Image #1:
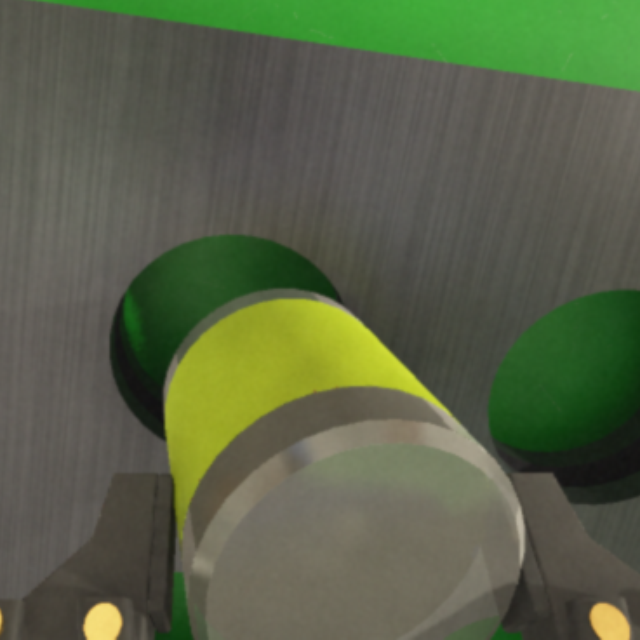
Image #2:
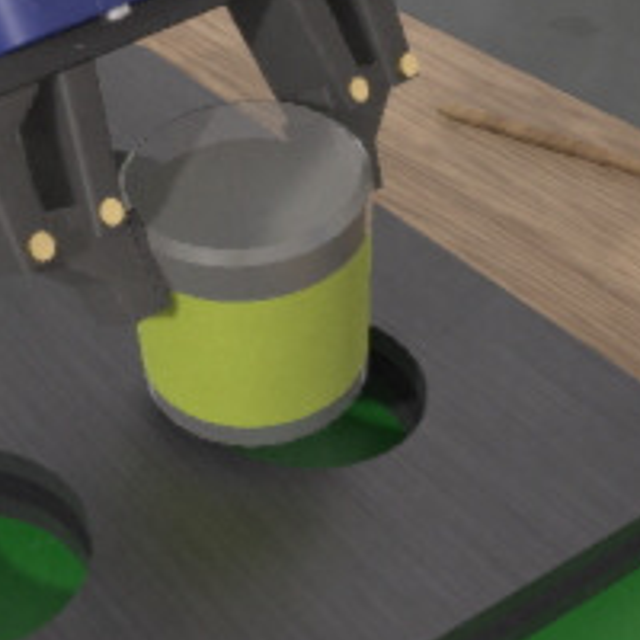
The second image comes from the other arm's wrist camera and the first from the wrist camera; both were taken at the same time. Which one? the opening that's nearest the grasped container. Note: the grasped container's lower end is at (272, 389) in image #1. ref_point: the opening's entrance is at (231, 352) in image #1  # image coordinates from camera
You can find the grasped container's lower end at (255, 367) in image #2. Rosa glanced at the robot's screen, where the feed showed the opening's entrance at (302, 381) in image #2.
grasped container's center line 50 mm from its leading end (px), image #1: (362, 576)
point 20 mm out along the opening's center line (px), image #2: (311, 308)
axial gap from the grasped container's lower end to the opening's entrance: 5.3 mm
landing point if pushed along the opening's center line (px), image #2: (253, 385)
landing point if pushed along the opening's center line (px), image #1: (270, 377)
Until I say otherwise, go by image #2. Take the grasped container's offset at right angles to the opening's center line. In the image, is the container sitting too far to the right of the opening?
No
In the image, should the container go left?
No
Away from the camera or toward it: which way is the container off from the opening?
toward
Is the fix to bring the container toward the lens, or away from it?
Away from the lens, 2.9 mm.
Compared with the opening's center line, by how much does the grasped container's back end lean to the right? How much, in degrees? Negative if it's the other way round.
-5.8
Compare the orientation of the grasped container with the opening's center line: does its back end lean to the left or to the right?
left
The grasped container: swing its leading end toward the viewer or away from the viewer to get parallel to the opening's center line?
toward
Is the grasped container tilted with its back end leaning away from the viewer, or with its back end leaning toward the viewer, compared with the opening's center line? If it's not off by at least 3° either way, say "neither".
toward
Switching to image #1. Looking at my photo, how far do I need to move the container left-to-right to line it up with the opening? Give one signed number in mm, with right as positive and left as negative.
-8.2 mm
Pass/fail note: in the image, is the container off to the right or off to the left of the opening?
Off to the right
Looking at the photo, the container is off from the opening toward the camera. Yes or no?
No
